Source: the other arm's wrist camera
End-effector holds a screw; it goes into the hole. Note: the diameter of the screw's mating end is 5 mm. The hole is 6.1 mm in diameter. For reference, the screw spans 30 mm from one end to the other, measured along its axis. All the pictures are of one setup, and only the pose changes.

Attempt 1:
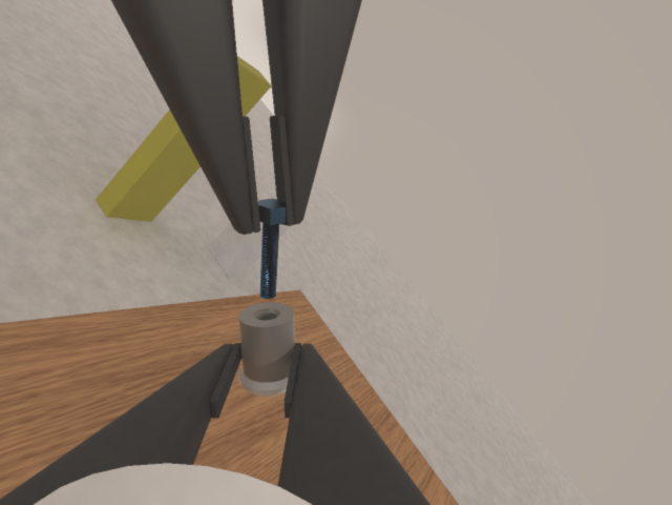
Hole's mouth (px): (266, 314)
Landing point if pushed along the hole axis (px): (268, 312)

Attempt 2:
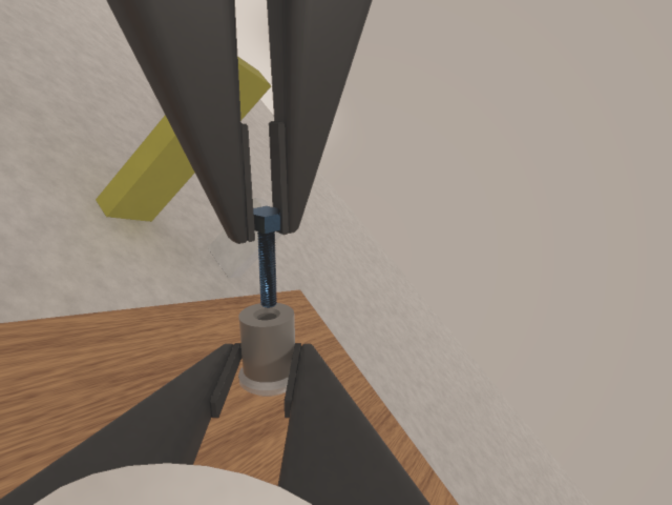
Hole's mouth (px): (266, 314)
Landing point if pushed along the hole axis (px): (269, 316)

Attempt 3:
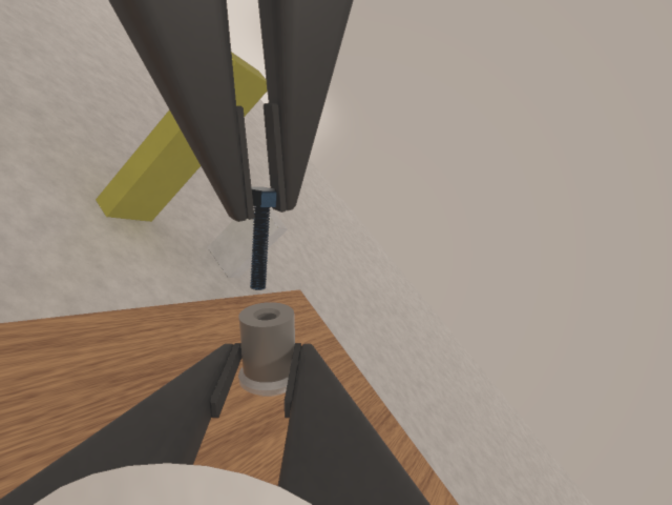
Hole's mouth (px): (266, 314)
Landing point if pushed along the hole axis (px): (259, 312)

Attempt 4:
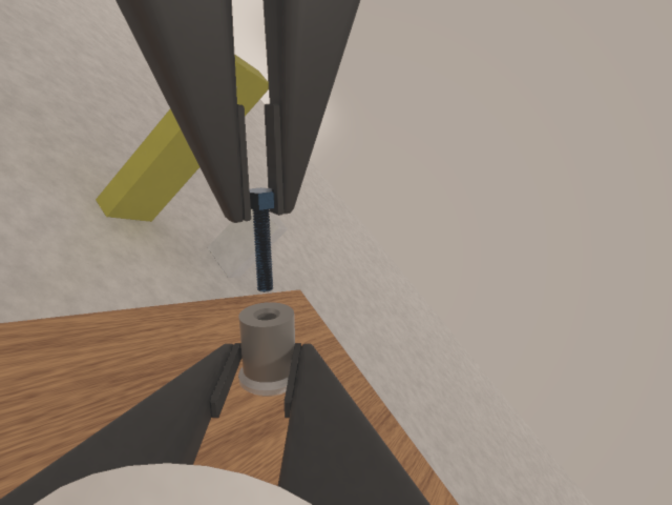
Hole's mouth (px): (266, 314)
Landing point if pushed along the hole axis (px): (266, 314)

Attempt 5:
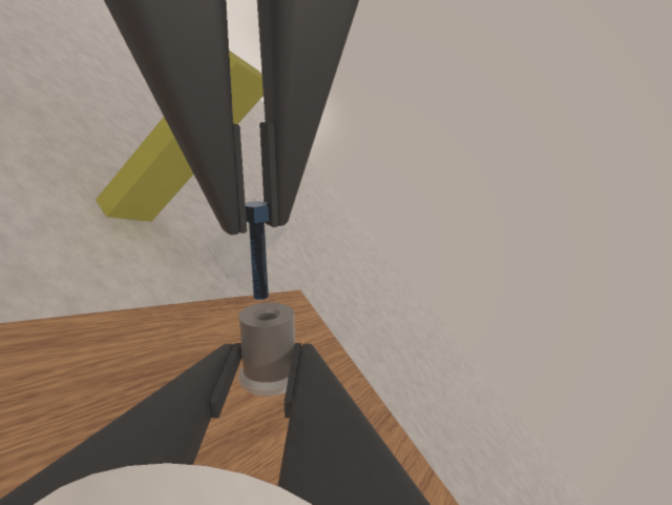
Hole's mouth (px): (266, 314)
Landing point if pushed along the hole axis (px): (261, 305)

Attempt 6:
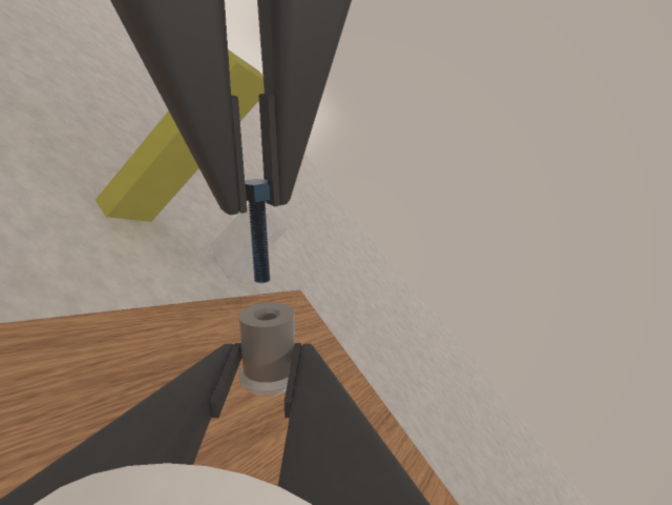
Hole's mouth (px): (266, 314)
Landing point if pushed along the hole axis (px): (264, 312)

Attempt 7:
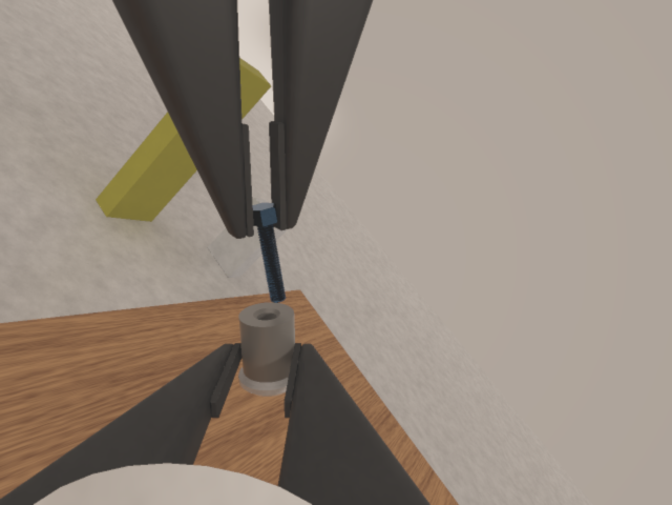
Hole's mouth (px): (266, 314)
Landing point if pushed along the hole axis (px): (278, 310)

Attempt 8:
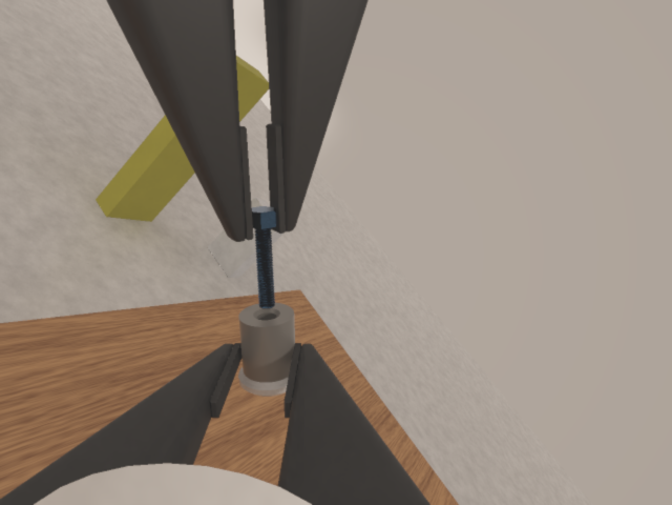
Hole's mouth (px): (266, 314)
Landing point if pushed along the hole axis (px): (267, 314)
